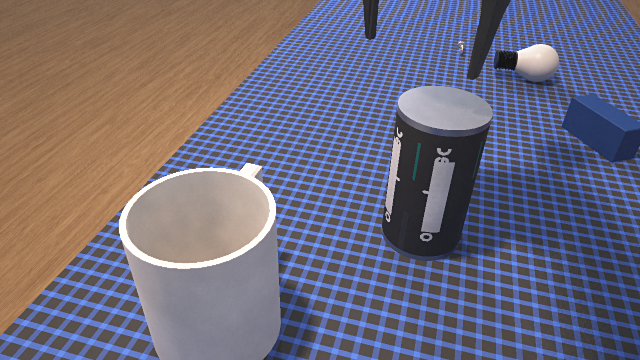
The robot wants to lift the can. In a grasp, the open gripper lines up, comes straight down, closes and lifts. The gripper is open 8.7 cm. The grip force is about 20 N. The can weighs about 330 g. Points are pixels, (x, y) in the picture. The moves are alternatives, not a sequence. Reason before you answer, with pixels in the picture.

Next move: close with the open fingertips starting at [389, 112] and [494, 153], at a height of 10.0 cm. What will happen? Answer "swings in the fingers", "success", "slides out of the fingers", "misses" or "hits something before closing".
Way in: clear.
The fingers overlap it by 2.2 cm from their tips.
Width at the pads: 6.5 cm
Once gripped, the pads press on it head-on.
Weight: about 330 g
Center of mass: [431, 175], 0.2 cm horizontally from the middle of where it's gripped
The pads can hold that.
Answer: success

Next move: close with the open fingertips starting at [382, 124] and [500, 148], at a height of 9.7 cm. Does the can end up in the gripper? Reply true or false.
Way in: clear.
The fingers overlap it by 2.5 cm from their tips.
Width at the pads: 6.5 cm
Once gripped, the pads press on it head-on.
Weight: about 330 g
Center of mass: [431, 175], 0.1 cm horizontally from the middle of where it's gripped
The pads can hold that.
Answer: true

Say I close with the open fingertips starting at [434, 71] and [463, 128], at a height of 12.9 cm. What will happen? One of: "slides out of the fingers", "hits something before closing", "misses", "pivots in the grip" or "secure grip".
Way in: clear.
Between the pads: nothing. They close 0.7 cm short of it.
Answer: misses

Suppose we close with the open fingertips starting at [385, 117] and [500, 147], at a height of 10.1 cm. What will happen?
Way in: clear.
The fingers overlap it by 2.1 cm from their tips.
Width at the pads: 6.5 cm
Once gripped, the pads press on it head-on.
Weight: about 330 g
Center of mass: [431, 175], 0.1 cm horizontally from the middle of where it's gripped
The pads can hold that.
Answer: It's held firmly, and lifts cleanly.

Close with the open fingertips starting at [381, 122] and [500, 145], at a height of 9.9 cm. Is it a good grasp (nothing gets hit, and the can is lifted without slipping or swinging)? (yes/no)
Way in: clear.
The fingers overlap it by 2.3 cm from their tips.
Width at the pads: 6.5 cm
Once gripped, the pads press on it head-on.
Weight: about 330 g
Center of mass: [431, 175], 0.0 cm horizontally from the middle of where it's gripped
The pads can hold that.
Answer: yes

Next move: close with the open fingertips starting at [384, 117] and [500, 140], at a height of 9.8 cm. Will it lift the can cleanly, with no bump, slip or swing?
Way in: clear.
The fingers overlap it by 2.4 cm from their tips.
Width at the pads: 6.4 cm
Once gripped, the pads press on it about 10° from head-on.
Weight: about 330 g
Center of mass: [431, 175], 0.9 cm horizontally from the middle of where it's gripped
The pads can hold that.
Answer: Yes

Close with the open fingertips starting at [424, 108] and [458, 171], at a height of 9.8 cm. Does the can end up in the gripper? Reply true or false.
Way in: clear.
The fingers overlap it by 2.4 cm from their tips.
Width at the pads: 6.5 cm
Once gripped, the pads press on it head-on.
Weight: about 330 g
Center of mass: [431, 175], 0.0 cm horizontally from the middle of where it's gripped
The pads can hold that.
Answer: true
